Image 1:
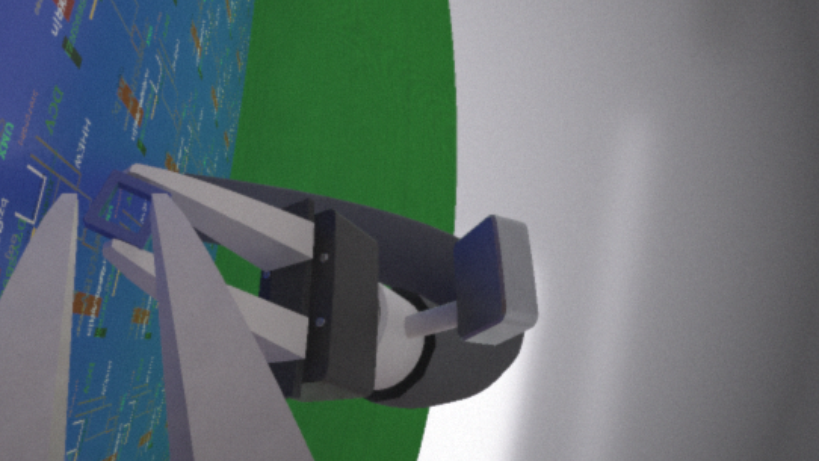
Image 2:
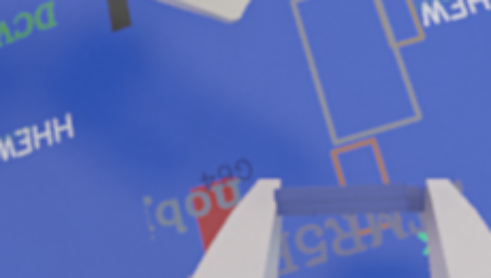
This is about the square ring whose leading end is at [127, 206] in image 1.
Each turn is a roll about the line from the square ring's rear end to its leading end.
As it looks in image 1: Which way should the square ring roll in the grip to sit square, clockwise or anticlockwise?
Anticlockwise
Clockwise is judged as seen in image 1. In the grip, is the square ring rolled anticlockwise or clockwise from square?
Clockwise
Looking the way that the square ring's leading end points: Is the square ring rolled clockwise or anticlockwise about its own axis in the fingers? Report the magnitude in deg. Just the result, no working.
15.3° anticlockwise
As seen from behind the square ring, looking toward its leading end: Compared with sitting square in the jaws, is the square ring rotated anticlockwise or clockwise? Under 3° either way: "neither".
Anticlockwise
